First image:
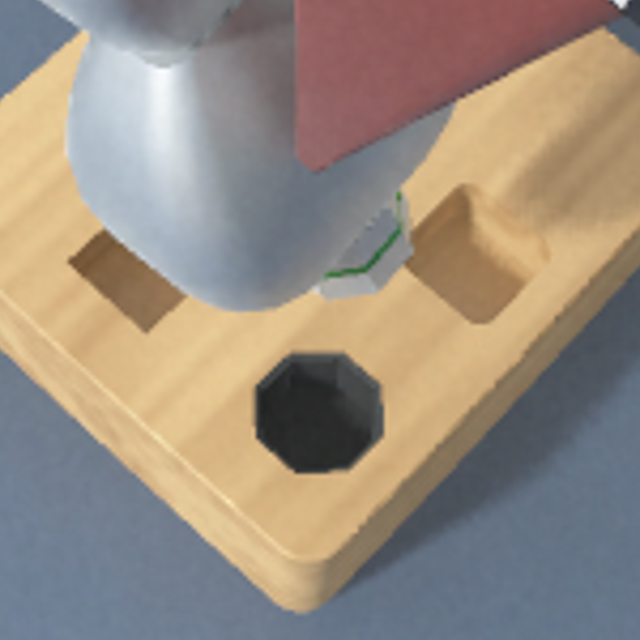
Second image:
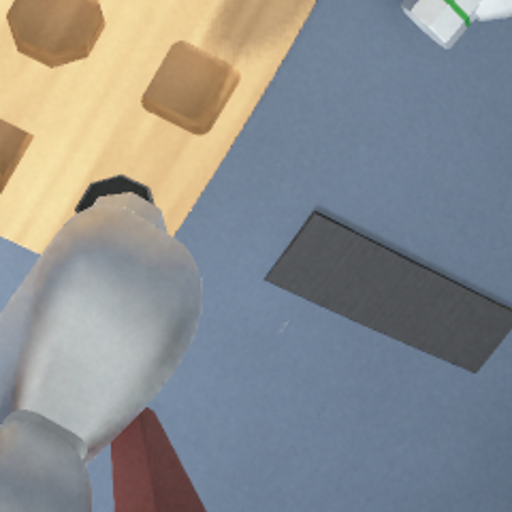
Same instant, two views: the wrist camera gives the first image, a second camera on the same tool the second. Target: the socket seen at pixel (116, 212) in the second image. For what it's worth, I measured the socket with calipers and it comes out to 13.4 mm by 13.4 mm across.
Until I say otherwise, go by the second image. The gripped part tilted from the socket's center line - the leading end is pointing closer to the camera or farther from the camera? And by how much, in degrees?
3° closer
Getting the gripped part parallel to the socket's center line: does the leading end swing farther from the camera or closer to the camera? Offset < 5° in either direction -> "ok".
ok
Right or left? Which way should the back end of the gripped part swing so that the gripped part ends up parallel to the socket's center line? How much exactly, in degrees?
17° right
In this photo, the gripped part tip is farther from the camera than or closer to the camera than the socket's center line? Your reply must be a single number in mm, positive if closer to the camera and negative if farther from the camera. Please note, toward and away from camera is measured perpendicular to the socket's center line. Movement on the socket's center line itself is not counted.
9.8
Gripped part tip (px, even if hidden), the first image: [350, 241]
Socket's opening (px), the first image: [319, 411]
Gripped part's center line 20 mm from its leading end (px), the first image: [300, 154]
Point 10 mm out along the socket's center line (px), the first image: [323, 380]
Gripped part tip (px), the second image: [126, 227]
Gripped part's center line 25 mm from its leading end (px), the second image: [86, 323]
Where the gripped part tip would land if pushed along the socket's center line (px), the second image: [116, 165]
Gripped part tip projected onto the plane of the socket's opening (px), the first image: [337, 334]
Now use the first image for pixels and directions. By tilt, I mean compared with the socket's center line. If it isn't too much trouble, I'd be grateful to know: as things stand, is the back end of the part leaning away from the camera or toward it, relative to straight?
Toward
